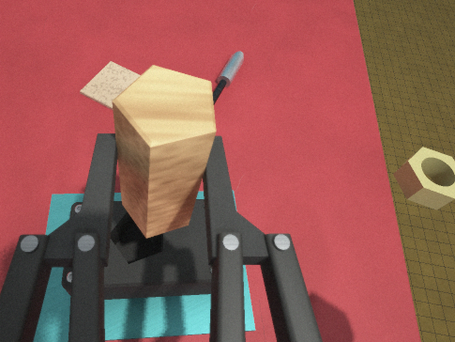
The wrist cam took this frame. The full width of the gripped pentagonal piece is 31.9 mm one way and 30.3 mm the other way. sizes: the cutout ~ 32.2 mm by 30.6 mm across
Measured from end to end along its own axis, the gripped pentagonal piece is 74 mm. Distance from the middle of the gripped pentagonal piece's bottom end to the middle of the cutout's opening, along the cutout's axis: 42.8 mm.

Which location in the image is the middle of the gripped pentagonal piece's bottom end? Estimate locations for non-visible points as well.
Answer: (158, 205)
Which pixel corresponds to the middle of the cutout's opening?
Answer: (138, 234)
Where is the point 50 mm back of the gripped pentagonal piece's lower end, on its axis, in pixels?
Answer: (164, 146)
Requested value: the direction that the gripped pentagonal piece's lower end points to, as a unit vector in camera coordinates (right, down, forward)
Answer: [-0.11, 0.58, 0.81]
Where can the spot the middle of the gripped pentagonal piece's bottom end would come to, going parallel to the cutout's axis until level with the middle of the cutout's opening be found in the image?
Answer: (156, 236)
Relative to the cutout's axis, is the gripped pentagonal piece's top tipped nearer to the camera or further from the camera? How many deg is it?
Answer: 0°
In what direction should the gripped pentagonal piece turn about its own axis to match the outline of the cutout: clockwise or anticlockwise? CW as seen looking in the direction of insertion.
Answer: anticlockwise
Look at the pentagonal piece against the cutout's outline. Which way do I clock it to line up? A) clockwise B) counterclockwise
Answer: B
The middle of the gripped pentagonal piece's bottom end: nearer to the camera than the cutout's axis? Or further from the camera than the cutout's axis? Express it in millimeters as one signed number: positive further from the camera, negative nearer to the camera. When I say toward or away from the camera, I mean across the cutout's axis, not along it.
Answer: -2
